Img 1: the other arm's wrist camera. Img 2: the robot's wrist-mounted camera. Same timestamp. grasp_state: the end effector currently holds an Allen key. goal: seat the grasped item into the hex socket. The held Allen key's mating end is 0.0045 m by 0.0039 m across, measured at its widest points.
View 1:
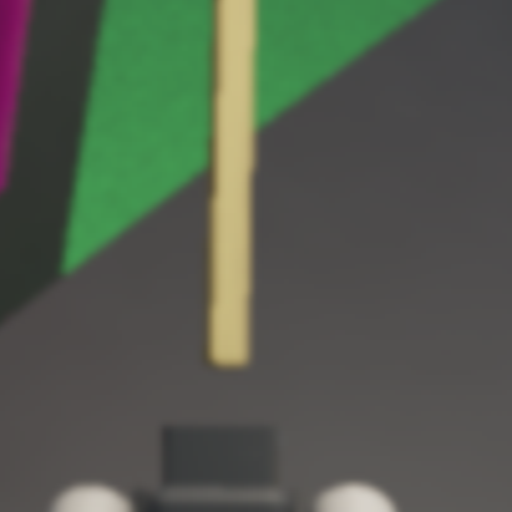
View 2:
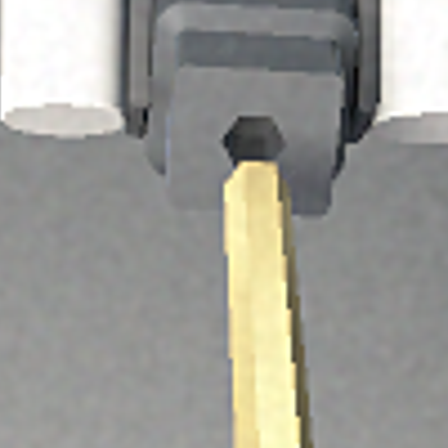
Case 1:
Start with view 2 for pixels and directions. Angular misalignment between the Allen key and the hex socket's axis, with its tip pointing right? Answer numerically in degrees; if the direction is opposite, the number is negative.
0
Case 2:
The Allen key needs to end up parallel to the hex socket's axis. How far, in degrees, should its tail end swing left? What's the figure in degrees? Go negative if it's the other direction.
0
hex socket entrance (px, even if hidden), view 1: (223, 429)
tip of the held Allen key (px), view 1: (224, 365)
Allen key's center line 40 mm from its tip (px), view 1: (232, 11)
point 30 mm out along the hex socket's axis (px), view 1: (229, 156)
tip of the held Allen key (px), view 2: (256, 185)
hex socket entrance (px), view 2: (253, 142)
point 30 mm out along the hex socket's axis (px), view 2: (268, 355)
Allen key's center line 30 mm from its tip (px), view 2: (272, 414)
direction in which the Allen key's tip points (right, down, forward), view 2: [0.01, -0.52, 0.85]
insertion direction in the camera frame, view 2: [0.01, -0.52, 0.85]
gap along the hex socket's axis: 6.9 mm
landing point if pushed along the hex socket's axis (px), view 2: (253, 142)
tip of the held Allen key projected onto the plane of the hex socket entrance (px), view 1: (223, 429)
